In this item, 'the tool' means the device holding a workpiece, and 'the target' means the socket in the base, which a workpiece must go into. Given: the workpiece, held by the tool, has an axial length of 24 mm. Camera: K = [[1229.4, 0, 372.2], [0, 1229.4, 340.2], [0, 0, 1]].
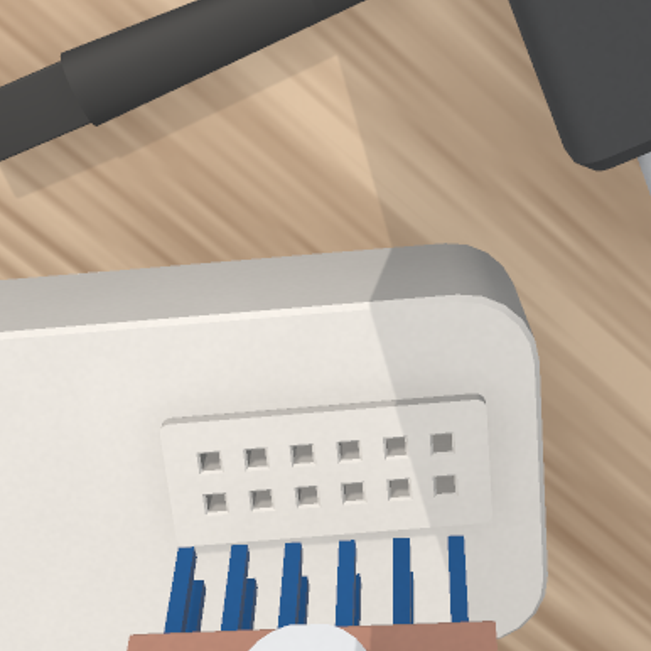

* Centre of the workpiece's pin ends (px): [323, 563]
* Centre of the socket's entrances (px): [328, 474]
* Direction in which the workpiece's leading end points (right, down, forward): [0.01, -0.66, 0.75]
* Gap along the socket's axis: 18.5 mm
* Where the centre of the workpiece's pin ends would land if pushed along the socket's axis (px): [328, 475]
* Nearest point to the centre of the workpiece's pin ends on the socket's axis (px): [323, 562]
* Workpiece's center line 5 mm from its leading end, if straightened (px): [322, 591]
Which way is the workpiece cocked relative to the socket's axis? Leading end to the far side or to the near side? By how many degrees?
21° to the near side
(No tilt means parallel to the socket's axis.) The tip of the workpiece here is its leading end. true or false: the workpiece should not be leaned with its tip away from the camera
false
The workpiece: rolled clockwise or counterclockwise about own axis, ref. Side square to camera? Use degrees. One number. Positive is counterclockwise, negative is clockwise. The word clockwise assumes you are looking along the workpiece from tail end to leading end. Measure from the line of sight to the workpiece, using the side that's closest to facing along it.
+8
